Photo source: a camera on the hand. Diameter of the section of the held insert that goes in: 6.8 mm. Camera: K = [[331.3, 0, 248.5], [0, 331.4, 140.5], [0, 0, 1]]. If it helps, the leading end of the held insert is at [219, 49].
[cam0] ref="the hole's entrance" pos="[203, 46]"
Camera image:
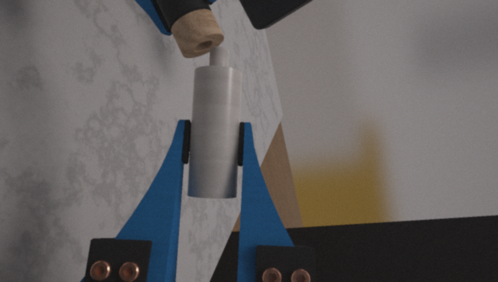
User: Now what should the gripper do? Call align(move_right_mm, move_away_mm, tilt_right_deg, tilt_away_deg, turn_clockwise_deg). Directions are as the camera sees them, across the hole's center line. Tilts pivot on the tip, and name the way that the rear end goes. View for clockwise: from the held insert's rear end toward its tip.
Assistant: align(-4.6, 0.0, 28, 3, 0)
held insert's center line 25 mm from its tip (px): [216, 119]
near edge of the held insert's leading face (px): [218, 46]
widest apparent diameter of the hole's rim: 20 px
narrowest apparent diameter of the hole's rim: 7 px
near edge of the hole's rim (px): [201, 43]
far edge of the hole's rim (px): [205, 49]
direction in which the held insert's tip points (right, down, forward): [0.04, -1.00, 0.08]
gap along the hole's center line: 0.0036 m
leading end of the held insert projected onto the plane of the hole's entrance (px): [215, 40]
